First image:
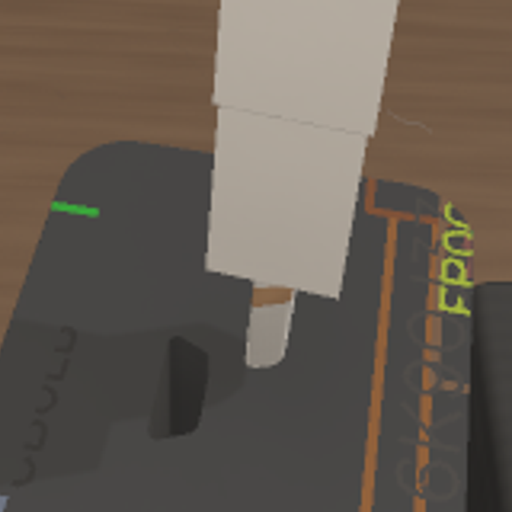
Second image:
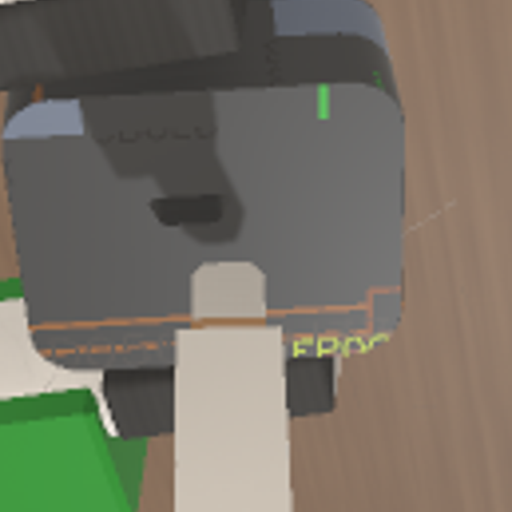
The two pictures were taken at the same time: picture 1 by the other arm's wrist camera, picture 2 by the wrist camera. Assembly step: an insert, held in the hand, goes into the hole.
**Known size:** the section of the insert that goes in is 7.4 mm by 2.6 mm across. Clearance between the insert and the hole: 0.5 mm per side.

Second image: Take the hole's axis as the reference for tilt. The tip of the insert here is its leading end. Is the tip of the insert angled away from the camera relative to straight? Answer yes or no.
no
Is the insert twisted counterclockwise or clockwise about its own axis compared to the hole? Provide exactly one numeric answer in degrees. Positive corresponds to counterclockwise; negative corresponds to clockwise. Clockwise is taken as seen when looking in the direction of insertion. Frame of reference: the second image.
-2
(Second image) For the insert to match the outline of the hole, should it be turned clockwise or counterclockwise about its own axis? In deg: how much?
Counterclockwise, 2°
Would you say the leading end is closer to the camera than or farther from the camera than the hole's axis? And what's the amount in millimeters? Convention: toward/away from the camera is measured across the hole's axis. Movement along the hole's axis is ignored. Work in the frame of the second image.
Farther, 6 mm
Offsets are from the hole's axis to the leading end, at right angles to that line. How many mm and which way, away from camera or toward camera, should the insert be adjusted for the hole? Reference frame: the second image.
6 mm toward the camera.
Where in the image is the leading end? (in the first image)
[269, 339]
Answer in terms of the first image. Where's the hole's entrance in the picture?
[181, 388]
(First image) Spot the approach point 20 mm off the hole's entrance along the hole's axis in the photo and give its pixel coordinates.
[182, 210]
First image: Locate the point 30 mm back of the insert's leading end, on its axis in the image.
[306, 58]
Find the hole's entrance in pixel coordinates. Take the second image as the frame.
[190, 210]
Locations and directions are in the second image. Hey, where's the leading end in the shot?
[227, 269]
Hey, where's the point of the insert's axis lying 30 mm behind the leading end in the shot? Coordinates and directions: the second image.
[232, 479]
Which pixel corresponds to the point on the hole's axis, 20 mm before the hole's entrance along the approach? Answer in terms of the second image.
[195, 332]
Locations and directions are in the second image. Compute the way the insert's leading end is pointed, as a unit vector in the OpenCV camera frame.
[-0.03, -0.64, 0.77]
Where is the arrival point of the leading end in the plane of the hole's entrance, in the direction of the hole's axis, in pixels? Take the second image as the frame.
[226, 254]
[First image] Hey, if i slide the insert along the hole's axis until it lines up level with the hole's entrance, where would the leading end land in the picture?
[268, 360]
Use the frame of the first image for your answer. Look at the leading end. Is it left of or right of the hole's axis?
Right
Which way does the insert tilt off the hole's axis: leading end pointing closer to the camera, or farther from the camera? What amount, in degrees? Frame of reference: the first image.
Farther, 2°
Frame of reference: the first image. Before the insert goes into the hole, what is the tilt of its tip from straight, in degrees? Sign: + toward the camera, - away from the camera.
-2°
